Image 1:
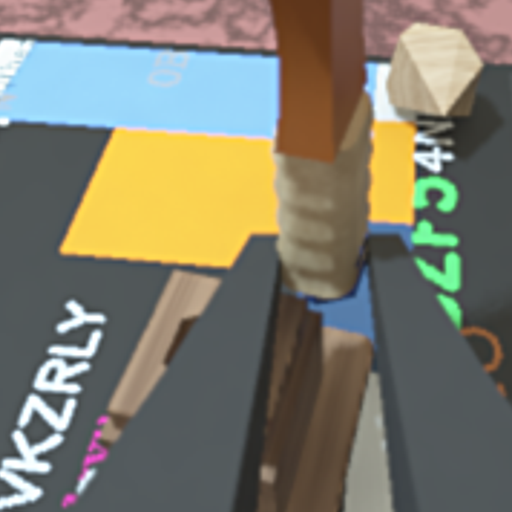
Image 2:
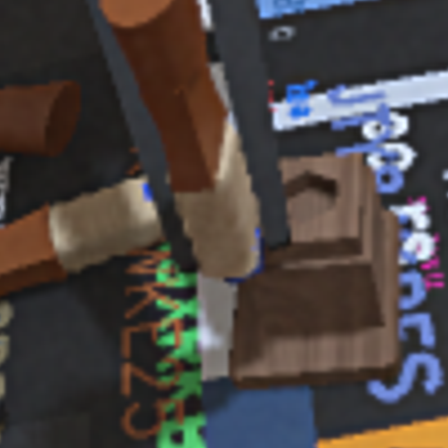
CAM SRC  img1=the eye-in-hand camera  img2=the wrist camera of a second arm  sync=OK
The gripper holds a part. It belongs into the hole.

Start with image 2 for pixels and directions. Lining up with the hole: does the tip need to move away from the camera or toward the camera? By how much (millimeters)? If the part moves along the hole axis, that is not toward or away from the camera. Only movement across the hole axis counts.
away, 14.3 mm

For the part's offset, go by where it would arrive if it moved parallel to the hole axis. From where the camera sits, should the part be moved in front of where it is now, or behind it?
behind

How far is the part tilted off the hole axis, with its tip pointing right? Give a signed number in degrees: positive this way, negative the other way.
0

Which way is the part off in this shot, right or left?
It's off to the left.

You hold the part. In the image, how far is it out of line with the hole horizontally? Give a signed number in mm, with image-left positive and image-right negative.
+19.8 mm

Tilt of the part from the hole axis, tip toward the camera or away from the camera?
away
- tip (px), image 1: [326, 275]
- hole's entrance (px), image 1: [214, 349]
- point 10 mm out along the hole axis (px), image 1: [207, 317]
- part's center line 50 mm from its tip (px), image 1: [323, 39]
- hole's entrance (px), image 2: [305, 196]
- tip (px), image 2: [235, 259]
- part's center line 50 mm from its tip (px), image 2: [187, 107]
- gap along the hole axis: 0.8 mm
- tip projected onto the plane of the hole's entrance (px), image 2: [236, 261]
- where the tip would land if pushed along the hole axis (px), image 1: [326, 277]

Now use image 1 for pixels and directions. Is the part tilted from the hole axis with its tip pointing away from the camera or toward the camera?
toward

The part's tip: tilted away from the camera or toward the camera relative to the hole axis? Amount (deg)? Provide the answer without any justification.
toward, 5 degrees
